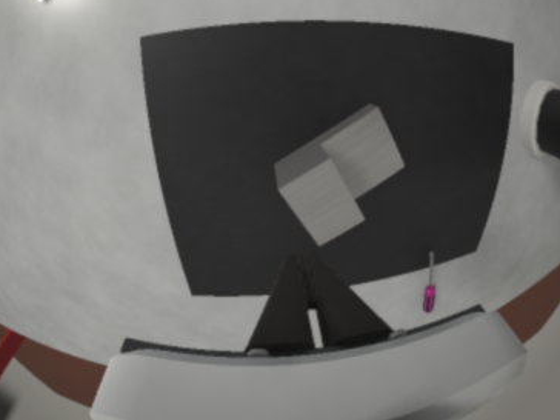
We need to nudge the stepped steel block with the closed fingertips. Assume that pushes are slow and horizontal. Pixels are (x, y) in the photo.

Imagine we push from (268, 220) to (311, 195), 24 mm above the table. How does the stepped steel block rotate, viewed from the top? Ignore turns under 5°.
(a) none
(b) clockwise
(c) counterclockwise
a

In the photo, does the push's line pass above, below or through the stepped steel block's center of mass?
Through it

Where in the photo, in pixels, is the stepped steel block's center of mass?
(333, 178)
